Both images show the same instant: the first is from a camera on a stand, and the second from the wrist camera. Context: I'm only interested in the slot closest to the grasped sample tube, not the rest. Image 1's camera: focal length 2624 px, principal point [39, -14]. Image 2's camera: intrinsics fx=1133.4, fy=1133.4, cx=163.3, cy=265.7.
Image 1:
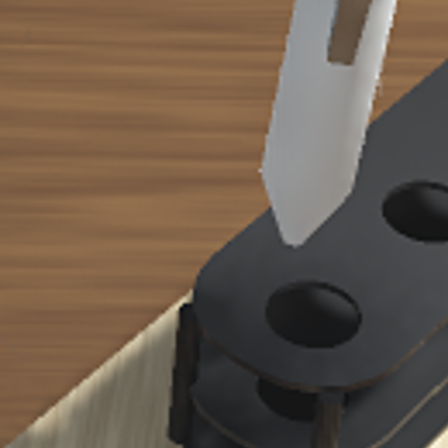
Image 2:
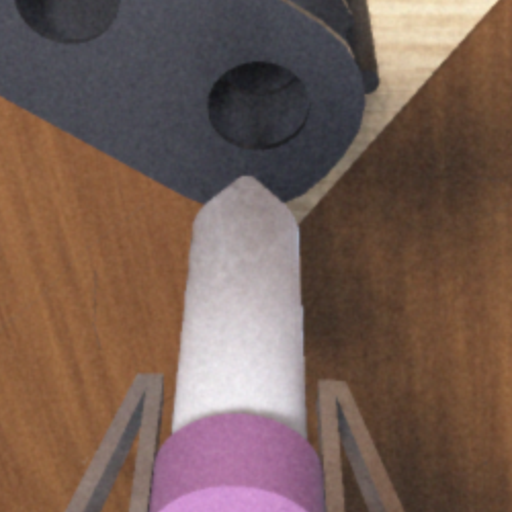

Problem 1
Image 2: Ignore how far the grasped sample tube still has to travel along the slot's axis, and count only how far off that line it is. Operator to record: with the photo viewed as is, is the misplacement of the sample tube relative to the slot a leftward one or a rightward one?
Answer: Leftward
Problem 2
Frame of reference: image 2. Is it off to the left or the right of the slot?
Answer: left
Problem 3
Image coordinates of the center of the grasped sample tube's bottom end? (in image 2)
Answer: [246, 186]
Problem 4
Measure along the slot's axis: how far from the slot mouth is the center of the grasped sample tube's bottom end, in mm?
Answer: 17.5 mm
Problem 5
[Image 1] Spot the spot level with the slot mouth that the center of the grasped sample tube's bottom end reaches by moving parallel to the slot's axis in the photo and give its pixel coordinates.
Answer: [285, 304]
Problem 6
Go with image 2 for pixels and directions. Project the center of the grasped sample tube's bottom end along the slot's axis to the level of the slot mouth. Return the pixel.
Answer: [247, 132]
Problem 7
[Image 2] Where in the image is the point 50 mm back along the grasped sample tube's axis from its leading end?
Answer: [240, 371]
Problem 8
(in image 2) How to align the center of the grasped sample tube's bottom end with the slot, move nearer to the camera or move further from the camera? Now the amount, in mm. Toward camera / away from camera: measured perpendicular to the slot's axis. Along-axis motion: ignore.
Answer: Nearer, 5.5 mm
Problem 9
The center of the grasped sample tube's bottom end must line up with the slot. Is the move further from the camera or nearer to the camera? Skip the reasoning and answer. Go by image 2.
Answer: Nearer
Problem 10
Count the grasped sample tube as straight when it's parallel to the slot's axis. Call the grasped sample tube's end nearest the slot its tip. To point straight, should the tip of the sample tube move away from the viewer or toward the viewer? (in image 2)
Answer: toward
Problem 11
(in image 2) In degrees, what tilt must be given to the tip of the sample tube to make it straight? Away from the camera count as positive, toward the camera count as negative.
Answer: -4°
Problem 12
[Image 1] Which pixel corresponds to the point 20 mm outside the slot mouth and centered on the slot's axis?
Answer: [323, 237]
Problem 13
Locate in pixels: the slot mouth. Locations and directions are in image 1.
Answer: [313, 314]
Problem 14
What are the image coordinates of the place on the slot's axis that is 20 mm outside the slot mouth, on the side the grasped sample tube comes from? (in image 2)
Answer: [257, 168]
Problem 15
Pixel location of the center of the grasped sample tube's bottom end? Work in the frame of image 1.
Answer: [293, 237]
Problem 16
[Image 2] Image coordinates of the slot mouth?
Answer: [258, 107]
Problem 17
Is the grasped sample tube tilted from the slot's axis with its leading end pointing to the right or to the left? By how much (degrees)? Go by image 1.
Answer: Left, 4 deg
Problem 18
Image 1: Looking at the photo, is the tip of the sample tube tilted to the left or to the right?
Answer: To the left.
